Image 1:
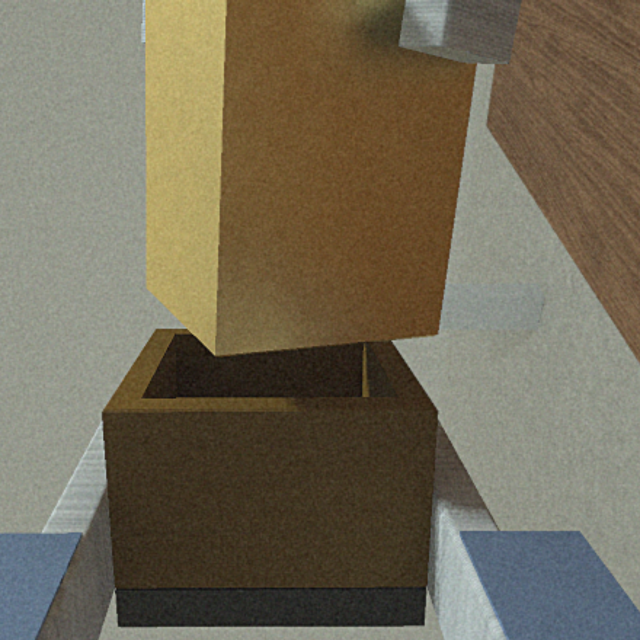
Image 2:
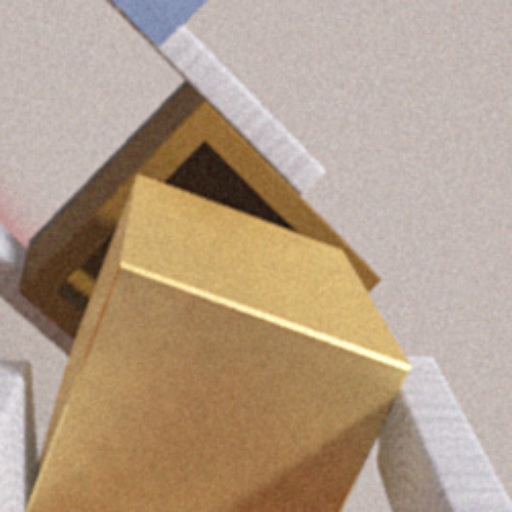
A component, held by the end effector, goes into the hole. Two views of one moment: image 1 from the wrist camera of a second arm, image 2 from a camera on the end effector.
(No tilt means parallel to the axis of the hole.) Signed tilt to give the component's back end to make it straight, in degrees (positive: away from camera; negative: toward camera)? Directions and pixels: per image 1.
+4°
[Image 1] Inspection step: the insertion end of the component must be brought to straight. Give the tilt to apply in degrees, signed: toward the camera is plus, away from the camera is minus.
4°
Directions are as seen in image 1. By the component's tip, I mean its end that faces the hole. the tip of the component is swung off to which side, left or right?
left
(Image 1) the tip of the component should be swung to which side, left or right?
right
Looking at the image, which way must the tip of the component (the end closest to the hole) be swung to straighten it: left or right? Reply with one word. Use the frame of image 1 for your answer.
right
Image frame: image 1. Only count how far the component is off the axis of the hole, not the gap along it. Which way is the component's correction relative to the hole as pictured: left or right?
Left
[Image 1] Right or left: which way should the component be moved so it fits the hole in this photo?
left
